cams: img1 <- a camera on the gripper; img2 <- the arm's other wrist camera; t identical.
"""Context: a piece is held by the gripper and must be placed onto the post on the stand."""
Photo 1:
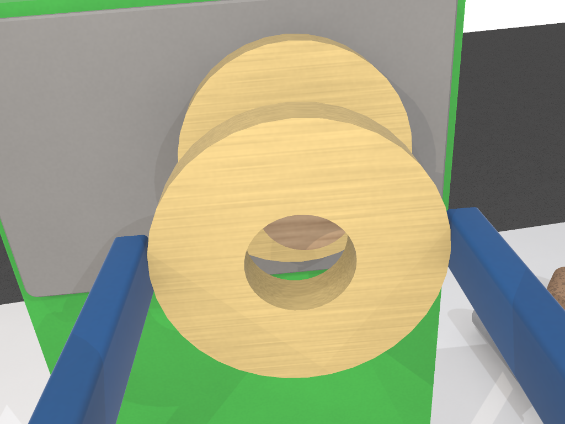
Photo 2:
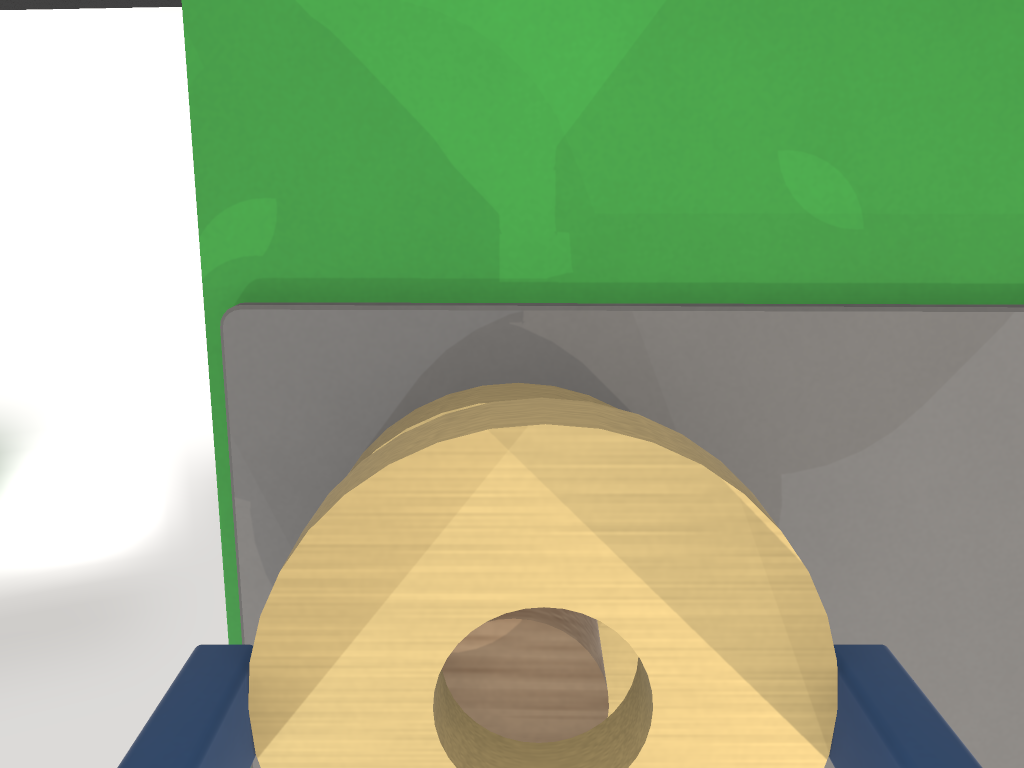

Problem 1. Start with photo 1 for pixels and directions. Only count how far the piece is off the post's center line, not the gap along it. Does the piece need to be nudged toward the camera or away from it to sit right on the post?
Toward it
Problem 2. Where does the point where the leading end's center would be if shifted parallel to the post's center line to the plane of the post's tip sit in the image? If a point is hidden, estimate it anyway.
(296, 235)
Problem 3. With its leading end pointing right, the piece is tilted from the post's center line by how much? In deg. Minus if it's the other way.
1
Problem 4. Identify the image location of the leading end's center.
(296, 237)
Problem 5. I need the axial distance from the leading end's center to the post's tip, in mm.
0.7 mm
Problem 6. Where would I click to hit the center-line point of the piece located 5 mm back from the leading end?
(298, 252)
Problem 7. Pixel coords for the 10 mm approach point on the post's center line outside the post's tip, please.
(315, 233)
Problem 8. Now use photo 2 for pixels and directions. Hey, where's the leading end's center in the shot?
(539, 654)
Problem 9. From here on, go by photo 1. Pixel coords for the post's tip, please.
(307, 205)
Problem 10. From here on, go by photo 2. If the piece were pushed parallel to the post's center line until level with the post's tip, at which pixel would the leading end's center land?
(539, 651)
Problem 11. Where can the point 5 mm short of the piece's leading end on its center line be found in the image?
(541, 683)
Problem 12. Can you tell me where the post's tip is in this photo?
(514, 705)
